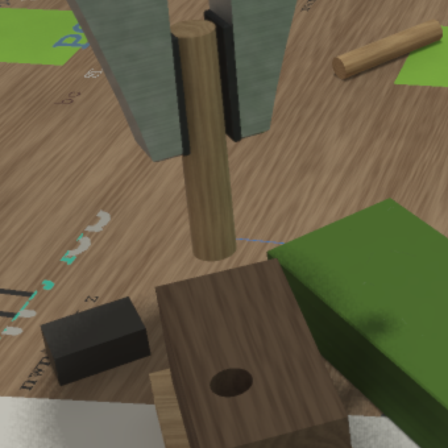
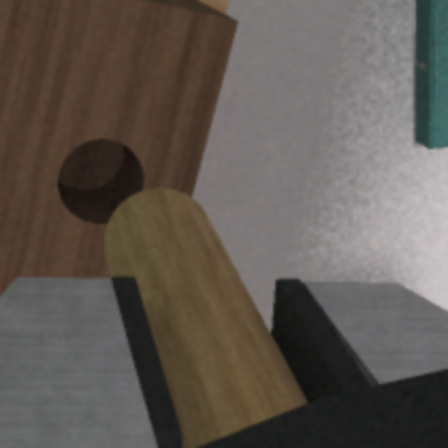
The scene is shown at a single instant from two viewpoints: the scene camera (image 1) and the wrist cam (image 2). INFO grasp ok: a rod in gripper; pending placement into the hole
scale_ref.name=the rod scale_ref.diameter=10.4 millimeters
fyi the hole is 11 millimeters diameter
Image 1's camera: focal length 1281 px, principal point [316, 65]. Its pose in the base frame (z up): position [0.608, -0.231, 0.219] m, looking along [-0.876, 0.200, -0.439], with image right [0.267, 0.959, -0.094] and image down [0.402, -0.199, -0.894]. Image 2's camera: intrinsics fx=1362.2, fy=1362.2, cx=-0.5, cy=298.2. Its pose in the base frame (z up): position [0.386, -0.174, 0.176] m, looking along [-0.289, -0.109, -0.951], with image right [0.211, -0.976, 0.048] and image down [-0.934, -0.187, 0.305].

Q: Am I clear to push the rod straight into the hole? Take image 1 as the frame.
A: No. Swing the rod's rear end 2 degrees left, pivoting on its leading end. Move the rod 0.9 mm left and 3.9 mm away from the camera. Then push it straight in.
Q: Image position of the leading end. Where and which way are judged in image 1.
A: [214, 249]
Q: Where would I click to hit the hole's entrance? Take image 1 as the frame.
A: [231, 382]
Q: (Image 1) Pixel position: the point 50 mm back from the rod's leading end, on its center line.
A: [193, 53]
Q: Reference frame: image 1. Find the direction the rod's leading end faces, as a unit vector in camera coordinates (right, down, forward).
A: [0.06, 0.91, 0.40]
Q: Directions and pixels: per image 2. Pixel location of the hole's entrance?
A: [101, 181]
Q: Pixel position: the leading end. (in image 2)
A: [158, 240]
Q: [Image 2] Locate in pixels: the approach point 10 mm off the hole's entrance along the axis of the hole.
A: [111, 200]
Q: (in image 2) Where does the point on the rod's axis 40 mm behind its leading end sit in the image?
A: [222, 408]
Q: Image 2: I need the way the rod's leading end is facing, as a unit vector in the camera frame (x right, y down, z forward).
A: [0.00, -0.32, 0.95]
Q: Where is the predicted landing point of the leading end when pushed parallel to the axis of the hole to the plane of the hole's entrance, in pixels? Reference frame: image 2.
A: [104, 150]
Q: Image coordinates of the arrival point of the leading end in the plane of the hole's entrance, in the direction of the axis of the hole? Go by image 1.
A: [236, 391]
